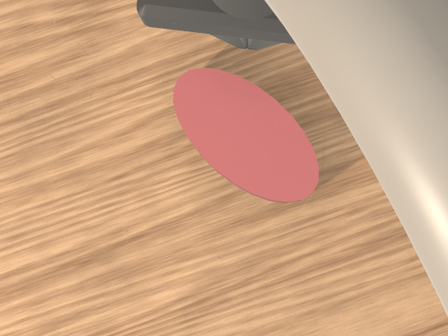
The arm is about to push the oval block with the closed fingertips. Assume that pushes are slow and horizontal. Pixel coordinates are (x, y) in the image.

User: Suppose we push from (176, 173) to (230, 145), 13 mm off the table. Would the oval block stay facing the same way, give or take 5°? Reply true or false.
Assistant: true
